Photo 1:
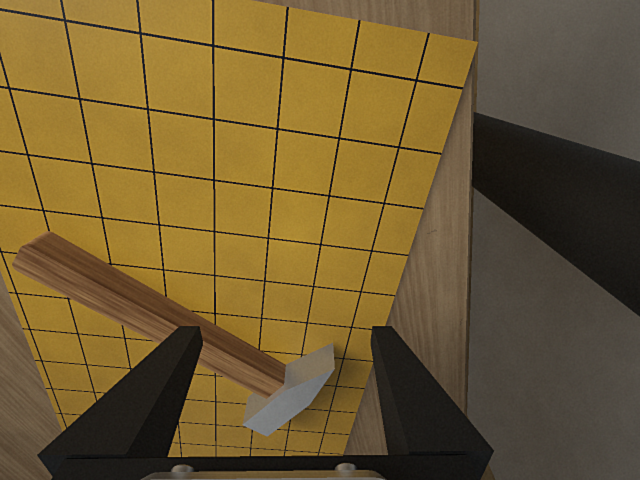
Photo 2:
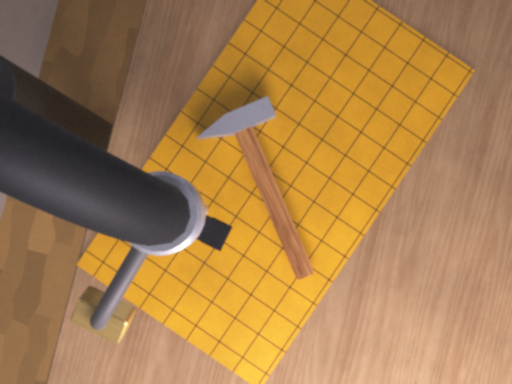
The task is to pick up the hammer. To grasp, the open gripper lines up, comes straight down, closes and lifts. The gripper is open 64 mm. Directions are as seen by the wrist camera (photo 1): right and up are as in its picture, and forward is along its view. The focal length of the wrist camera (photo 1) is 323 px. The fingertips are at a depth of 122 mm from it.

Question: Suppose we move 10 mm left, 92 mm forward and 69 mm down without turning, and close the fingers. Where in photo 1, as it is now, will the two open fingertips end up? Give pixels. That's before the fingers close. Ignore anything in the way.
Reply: (237, 397) and (333, 396)

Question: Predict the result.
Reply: It's held firmly, and lifts cleanly.
